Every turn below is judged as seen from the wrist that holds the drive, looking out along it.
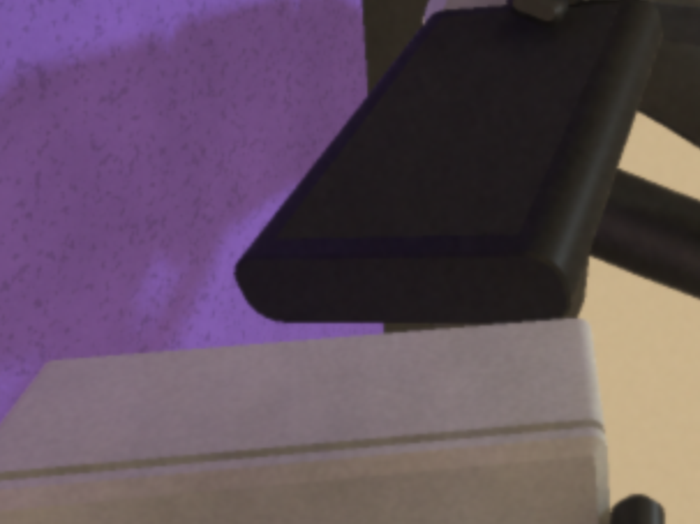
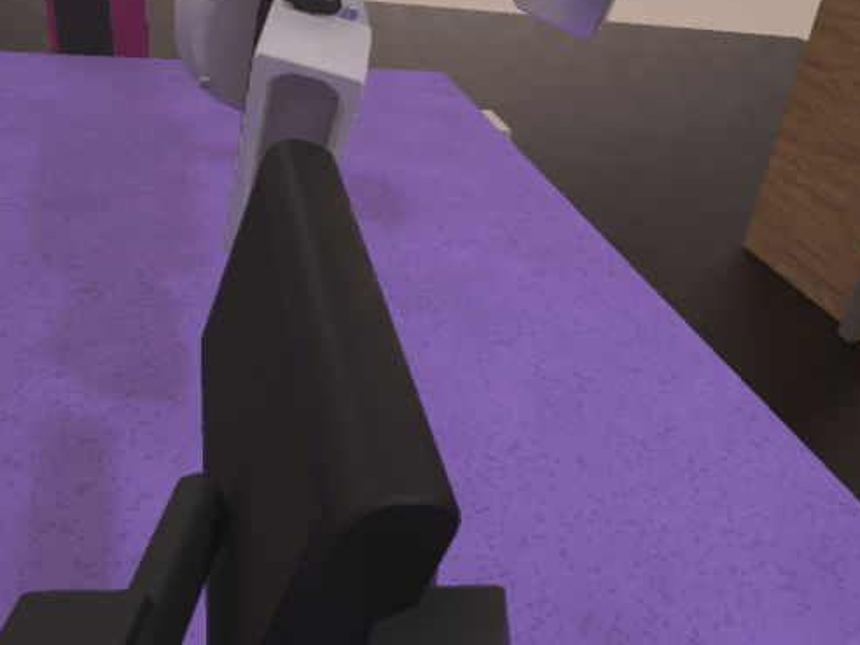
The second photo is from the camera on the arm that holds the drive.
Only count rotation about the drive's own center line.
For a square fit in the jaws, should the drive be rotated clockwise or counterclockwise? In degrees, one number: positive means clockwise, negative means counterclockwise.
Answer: -29
